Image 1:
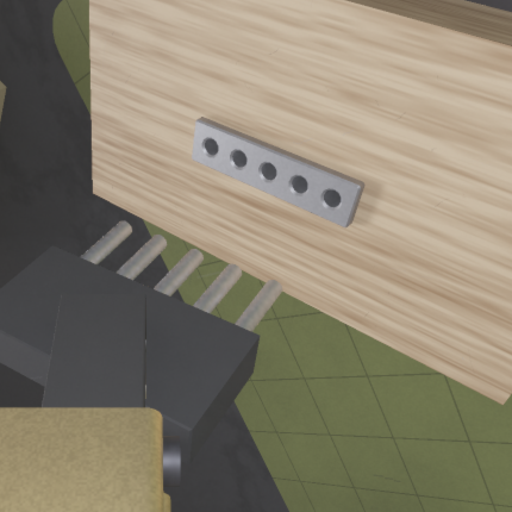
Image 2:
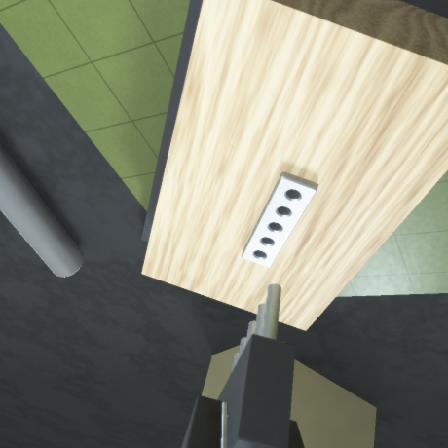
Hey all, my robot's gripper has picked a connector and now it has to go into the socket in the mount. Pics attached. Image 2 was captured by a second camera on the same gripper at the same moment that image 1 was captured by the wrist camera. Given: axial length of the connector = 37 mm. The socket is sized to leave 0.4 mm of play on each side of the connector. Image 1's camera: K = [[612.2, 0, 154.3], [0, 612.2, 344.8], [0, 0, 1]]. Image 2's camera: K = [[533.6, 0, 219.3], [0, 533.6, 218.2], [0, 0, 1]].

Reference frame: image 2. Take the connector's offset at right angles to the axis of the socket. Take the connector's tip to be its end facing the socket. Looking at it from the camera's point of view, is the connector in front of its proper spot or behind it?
front
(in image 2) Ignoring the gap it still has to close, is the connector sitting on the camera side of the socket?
Yes
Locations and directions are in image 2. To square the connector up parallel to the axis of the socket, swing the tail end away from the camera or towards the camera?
away
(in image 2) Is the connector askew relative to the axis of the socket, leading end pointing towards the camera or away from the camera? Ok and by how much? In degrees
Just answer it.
6.0 degrees away
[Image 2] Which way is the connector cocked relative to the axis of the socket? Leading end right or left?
left
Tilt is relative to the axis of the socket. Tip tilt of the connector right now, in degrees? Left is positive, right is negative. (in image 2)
+4.5°
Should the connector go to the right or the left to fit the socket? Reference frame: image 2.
It should go to the left.
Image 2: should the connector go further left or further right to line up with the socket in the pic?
further left
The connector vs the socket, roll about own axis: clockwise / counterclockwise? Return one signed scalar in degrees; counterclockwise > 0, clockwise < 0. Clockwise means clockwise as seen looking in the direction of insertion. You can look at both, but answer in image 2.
+1.4
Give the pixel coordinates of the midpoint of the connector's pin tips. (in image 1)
x=196, y=255
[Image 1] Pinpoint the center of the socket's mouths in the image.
x=267, y=172
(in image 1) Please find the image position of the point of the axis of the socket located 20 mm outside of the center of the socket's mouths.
x=217, y=208
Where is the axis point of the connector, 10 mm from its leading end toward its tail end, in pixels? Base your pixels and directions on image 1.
x=167, y=286
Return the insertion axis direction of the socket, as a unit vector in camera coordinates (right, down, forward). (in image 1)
[0.63, -0.53, 0.57]
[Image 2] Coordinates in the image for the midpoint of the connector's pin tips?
x=255, y=324
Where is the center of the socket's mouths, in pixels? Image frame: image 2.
x=275, y=227
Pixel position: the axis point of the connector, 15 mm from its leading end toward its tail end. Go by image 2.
x=247, y=380
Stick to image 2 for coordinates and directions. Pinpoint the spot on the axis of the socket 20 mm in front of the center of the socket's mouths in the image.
x=261, y=282
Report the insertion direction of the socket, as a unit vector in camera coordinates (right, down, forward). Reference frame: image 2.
[0.25, -0.75, 0.61]
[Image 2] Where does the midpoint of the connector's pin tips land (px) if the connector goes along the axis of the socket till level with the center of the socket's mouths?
x=281, y=214
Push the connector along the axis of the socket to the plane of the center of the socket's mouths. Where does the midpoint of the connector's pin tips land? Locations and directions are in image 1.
x=294, y=182
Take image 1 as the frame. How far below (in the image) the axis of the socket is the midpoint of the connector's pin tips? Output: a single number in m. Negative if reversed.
+0.005
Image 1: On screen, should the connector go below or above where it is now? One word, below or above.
above
